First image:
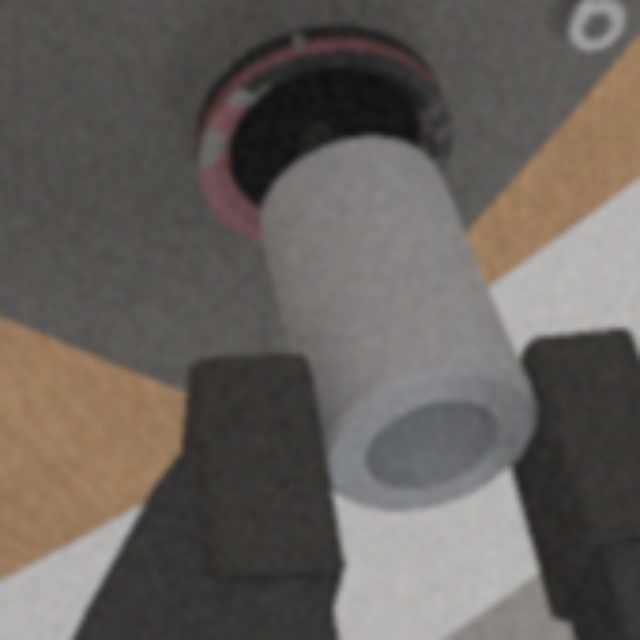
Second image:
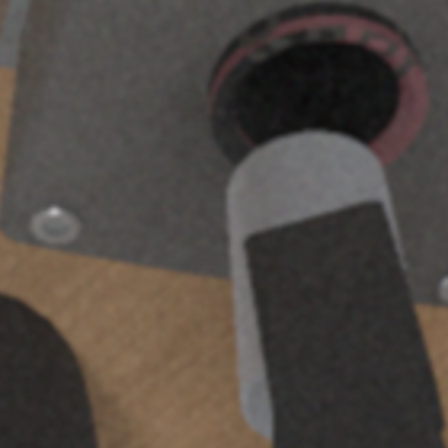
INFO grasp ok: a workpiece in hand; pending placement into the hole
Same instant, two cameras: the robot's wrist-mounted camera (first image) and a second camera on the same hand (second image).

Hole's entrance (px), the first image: (327, 155)
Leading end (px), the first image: (352, 212)
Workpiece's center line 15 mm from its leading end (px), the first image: (404, 363)
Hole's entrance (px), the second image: (319, 112)
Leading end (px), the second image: (306, 193)
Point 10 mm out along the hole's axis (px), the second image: (333, 192)
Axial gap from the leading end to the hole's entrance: 9.5 mm
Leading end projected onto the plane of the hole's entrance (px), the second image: (295, 117)
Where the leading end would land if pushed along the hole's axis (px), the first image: (331, 132)
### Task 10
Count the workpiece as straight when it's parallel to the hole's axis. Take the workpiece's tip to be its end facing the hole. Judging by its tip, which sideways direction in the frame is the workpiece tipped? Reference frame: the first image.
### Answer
Left
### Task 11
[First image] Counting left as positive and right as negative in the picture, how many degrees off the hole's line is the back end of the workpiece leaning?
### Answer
-2.5°
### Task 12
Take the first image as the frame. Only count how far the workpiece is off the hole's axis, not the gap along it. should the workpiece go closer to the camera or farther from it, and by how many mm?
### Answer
farther from the camera, 2.1 mm
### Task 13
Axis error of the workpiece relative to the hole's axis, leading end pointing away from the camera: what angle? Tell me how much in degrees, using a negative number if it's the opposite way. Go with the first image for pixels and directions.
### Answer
-1.6
